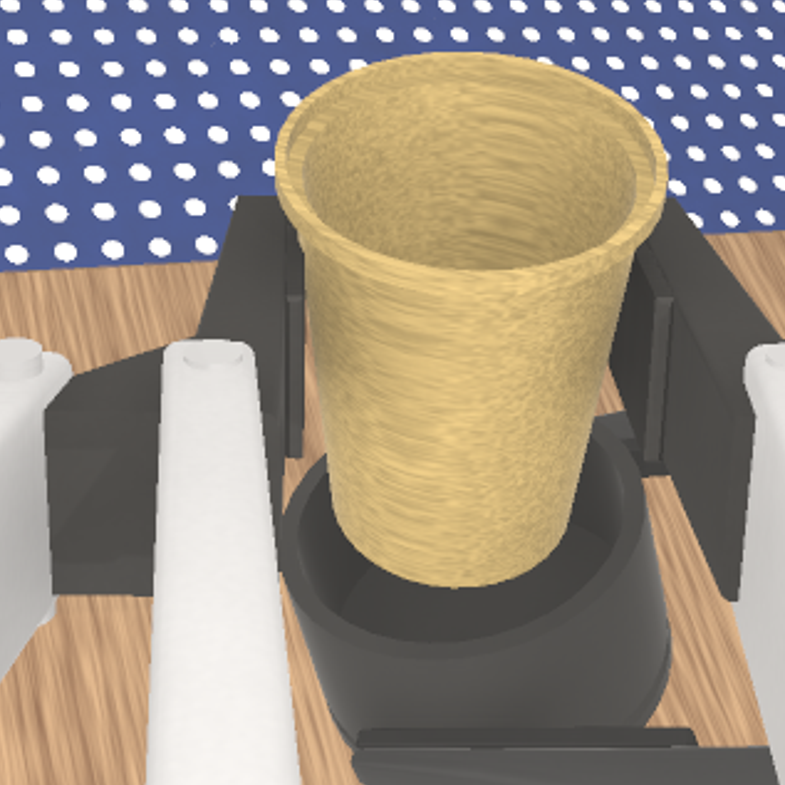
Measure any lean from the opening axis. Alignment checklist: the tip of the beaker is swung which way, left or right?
left
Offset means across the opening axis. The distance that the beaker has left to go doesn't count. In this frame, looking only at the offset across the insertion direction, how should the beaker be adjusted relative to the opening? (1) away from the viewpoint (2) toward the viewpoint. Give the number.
1
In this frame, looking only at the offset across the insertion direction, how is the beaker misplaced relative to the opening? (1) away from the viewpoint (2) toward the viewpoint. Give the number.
2
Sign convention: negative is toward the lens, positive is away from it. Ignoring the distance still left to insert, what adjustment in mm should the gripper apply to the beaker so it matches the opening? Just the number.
2.4
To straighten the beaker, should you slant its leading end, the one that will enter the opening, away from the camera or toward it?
toward
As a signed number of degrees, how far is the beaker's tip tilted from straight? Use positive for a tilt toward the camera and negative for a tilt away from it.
-5°
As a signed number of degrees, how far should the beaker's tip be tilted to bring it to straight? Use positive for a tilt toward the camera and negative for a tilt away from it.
+5°
